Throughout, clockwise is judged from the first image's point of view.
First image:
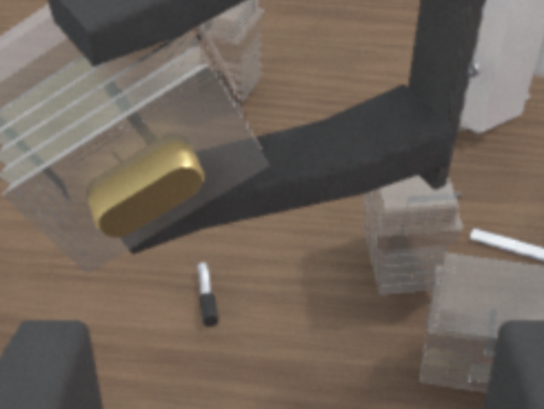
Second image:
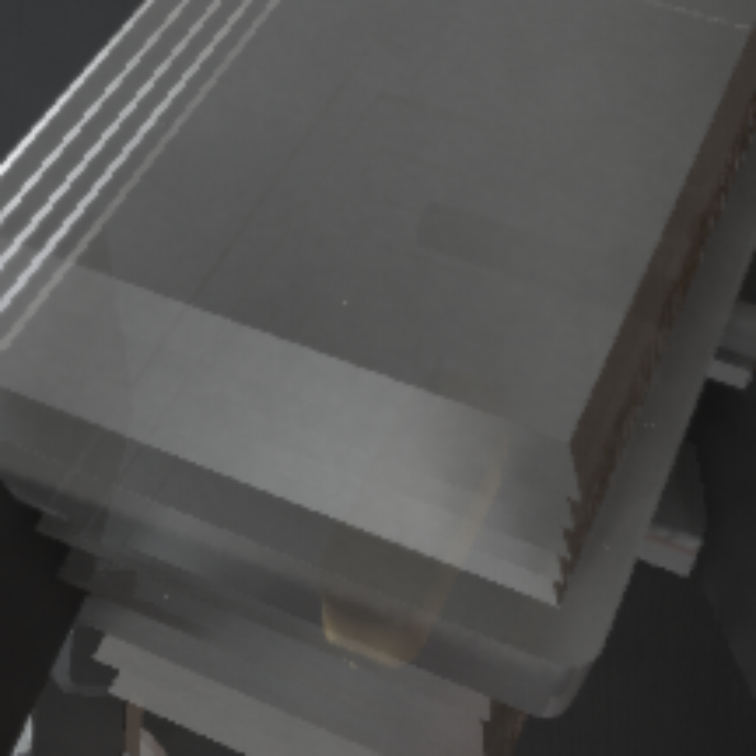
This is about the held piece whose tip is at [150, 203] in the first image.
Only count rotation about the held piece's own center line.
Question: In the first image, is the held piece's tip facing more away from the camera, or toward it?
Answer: toward

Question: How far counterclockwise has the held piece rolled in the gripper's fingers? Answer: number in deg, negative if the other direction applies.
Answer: 24.2

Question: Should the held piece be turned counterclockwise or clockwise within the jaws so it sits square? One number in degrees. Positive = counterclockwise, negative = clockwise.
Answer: -24.2
